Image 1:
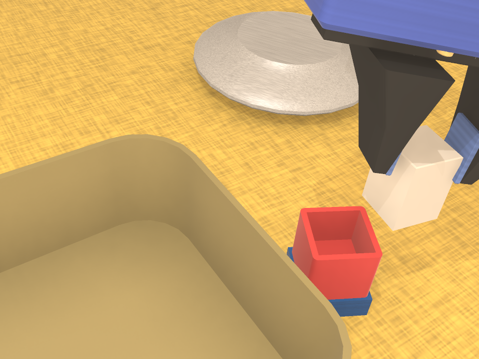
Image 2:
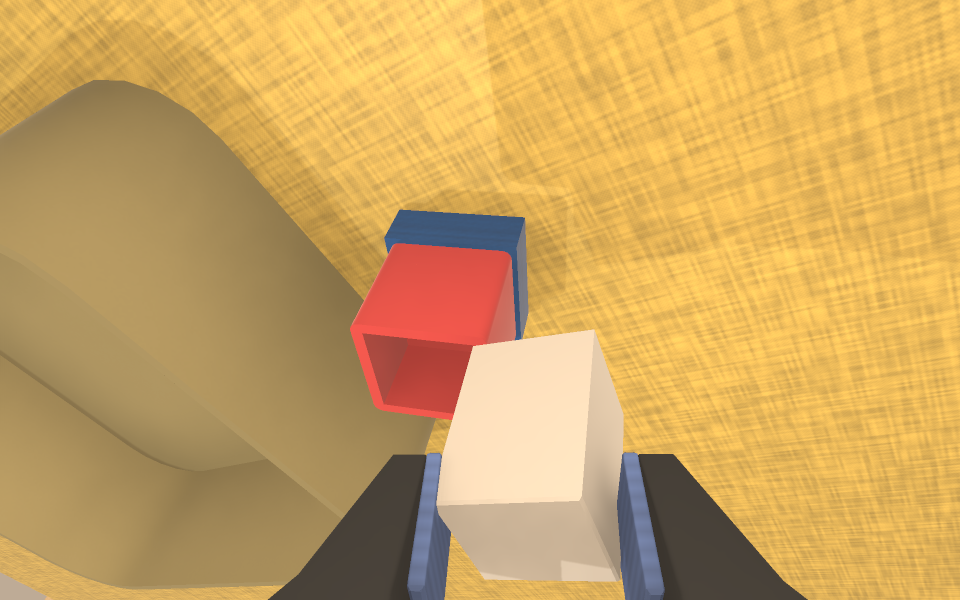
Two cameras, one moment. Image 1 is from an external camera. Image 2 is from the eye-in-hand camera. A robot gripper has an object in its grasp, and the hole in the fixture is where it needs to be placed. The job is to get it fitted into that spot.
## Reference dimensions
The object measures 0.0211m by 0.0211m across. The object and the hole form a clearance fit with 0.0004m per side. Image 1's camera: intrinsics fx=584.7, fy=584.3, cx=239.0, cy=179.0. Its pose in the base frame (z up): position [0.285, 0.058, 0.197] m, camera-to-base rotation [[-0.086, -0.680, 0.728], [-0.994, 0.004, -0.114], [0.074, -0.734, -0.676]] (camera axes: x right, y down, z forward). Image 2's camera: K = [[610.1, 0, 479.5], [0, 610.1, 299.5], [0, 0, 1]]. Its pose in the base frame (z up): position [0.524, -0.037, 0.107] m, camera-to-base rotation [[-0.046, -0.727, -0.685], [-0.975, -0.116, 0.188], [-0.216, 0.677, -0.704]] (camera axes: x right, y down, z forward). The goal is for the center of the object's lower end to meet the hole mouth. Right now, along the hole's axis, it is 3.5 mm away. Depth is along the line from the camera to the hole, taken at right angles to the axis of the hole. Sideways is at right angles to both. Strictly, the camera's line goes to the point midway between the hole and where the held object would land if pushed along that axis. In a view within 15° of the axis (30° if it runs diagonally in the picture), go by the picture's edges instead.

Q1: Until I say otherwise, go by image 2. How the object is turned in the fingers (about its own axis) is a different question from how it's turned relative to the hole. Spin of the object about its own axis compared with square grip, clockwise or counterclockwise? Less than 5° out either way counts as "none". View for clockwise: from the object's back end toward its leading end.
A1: Counterclockwise
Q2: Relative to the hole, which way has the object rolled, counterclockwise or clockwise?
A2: Counterclockwise
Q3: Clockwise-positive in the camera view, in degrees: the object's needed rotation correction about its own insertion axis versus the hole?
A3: 17°
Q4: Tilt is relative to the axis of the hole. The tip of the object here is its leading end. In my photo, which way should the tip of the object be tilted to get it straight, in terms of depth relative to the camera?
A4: Toward the camera
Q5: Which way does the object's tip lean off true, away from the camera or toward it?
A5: Away
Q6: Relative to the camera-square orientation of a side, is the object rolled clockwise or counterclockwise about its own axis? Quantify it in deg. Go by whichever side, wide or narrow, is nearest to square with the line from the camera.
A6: Counterclockwise, 22°
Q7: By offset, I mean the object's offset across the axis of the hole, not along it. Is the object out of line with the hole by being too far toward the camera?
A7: Yes
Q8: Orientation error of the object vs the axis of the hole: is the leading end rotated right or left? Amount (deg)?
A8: Left, 1°
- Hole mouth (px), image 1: (340, 231)
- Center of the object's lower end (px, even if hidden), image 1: (398, 207)
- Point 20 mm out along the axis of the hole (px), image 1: (350, 194)
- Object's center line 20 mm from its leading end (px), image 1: (413, 168)
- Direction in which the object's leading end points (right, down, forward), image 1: [-0.10, 0.76, 0.64]
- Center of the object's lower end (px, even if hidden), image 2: (550, 379)
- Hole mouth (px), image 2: (425, 377)
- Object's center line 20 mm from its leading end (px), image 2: (536, 477)
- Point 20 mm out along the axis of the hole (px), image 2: (393, 465)
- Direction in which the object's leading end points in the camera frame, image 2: [0.19, -0.65, 0.74]
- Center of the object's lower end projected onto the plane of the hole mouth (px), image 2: (552, 364)
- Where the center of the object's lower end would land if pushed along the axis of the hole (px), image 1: (396, 213)
